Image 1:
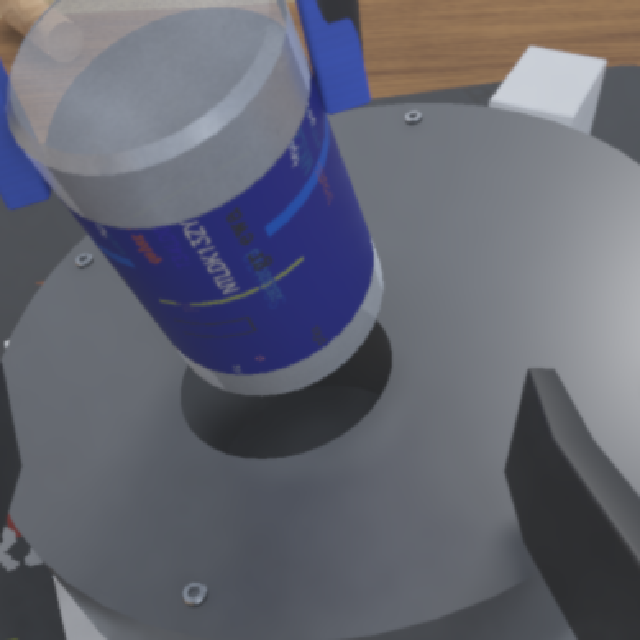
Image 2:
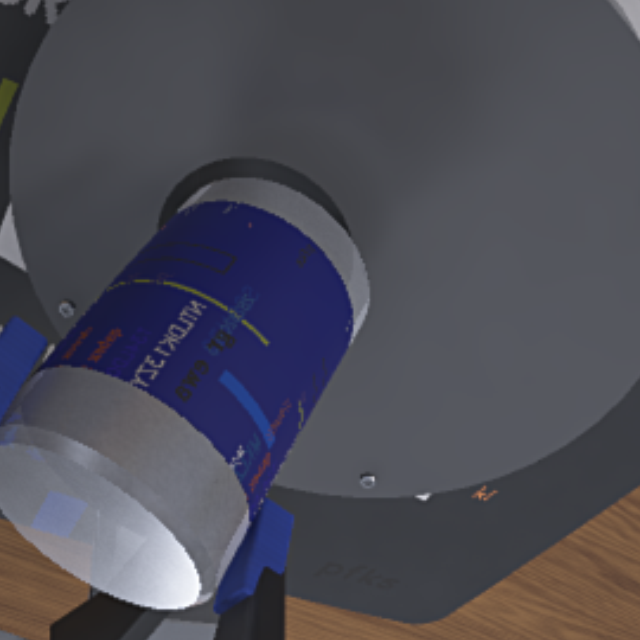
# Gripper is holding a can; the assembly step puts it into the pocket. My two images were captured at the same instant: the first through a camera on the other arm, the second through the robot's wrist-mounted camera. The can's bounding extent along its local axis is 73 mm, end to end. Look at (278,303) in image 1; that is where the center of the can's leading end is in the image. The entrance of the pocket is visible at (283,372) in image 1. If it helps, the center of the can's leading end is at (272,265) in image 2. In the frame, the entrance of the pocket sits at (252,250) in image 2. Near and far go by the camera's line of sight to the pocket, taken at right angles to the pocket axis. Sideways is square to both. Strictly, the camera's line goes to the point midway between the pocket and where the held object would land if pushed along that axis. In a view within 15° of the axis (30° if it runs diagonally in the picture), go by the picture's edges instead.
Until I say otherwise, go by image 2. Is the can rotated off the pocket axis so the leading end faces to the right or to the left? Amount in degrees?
Right, 8 degrees
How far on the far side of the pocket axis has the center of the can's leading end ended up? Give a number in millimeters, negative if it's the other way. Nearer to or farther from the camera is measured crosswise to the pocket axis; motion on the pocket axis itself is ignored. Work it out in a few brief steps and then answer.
Image 2: leading end at (272,265), pocket at (252,250)
Image 1: leading end at (278,303), pocket at (283,372)
Let g be the gap along the axis, d the offset away from image 2's camera, and s the offset to the right in image 2
s ≈ 5.5 mm
In image 2 it looks 0.9 mm out along the axis: 0.55 g + 0.83 d - 0.02 s = 0.9
In image 1 it looks 14.1 mm out along the axis: 0.72 g - 0.69 d + 0.14 s = 14.1
Solving: g = 12.0 mm, d = -6.8 mm
So: -6.8
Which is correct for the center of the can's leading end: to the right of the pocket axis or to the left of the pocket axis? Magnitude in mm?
Right, 5.5 mm
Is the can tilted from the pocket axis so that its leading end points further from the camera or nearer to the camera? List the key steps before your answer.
If it were straight, the can would be seen about 34° from end-on
It's seen about 46° from end-on
Its back end leans 46 - 34 = 12° further from the camera, so its leading end points nearer to the camera
So: Nearer
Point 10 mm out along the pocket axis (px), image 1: (271,340)
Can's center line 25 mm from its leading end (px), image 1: (240,234)
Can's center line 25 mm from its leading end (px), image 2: (217,339)
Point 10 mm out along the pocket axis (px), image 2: (241,273)
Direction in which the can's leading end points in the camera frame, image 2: [0.28, -0.74, 0.62]
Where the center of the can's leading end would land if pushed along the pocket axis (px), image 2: (285,238)
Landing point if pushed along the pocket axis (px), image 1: (292,342)
